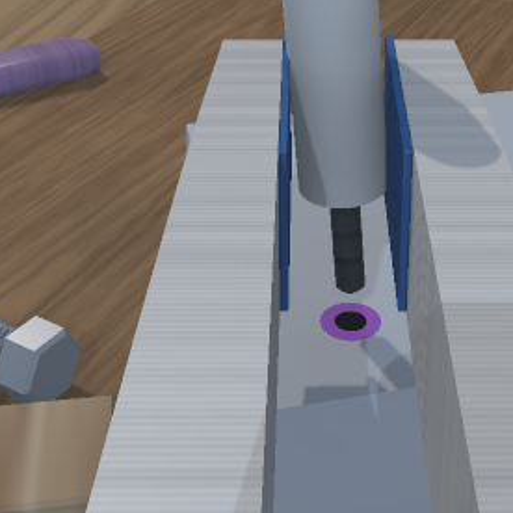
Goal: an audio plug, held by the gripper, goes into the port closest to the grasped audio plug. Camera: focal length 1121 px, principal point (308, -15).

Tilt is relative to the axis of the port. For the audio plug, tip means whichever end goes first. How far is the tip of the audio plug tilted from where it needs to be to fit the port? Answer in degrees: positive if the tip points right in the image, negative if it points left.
+4.2°
